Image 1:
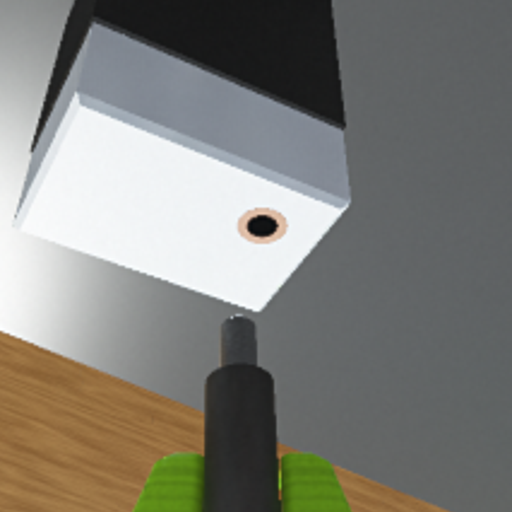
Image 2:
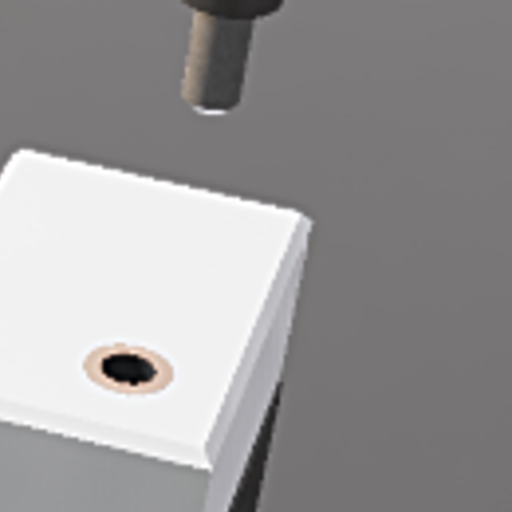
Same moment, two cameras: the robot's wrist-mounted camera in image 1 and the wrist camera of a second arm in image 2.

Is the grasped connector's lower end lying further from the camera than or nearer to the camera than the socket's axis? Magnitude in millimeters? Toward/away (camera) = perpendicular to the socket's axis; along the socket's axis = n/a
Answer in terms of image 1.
Nearer, 5.2 mm

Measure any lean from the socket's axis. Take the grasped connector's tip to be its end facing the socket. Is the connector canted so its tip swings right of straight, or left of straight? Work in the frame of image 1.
Left
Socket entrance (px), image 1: (262, 226)
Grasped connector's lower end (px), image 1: (238, 323)
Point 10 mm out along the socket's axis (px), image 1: (262, 267)
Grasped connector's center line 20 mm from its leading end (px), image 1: (240, 439)
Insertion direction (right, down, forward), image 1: [0.00, -0.70, 0.71]
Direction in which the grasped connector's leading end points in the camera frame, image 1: [-0.03, -0.71, 0.70]
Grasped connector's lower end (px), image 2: (209, 103)
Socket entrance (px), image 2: (128, 369)
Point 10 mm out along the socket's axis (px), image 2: (142, 280)
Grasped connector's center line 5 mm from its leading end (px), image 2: (218, 54)
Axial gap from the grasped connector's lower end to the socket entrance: 26.2 mm
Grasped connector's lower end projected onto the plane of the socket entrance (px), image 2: (168, 345)
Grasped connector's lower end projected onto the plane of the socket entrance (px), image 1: (240, 205)
